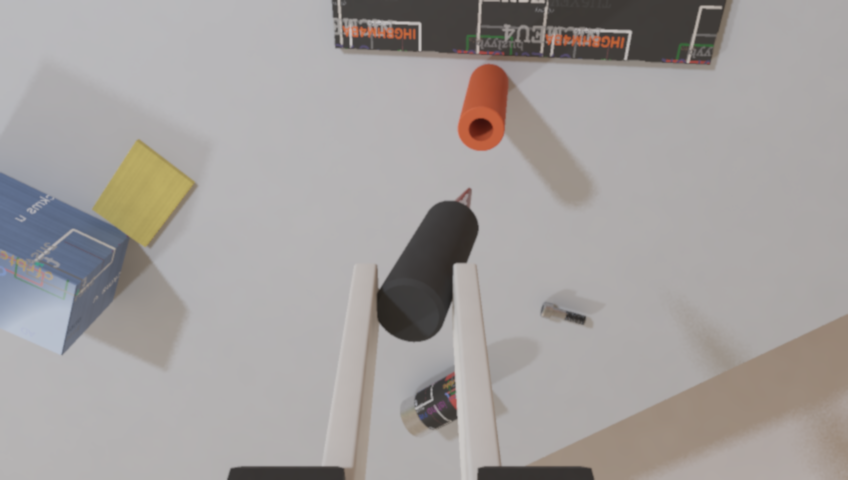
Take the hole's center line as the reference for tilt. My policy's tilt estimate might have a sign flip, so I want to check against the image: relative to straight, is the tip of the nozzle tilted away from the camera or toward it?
The tip is tilted away from the camera.
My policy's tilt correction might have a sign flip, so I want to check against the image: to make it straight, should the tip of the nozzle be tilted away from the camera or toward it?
The tip should be tilted toward the camera.
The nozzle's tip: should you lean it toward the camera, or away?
toward
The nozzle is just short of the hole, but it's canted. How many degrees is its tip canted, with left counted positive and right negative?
-6.0°
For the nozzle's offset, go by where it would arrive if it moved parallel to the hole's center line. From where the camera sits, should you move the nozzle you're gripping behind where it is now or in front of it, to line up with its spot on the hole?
Behind
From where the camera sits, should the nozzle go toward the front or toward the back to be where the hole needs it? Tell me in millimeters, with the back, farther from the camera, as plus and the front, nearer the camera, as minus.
+5.0 mm
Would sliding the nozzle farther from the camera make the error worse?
No
